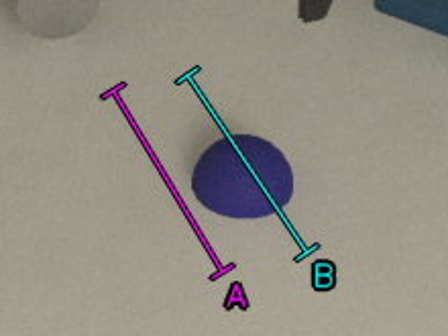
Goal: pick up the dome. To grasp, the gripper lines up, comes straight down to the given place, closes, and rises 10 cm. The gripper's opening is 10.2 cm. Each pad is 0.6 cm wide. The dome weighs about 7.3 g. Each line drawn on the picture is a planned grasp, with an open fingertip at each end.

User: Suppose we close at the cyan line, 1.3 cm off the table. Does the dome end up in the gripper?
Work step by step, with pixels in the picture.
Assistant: Open fingertips: (187, 75) and (306, 252)
Way in: clear.
The fingers overlap it by 0.5 cm from their tips.
They meet a corner or a slope.
That's too steep for friction to hold.
Answer: No.
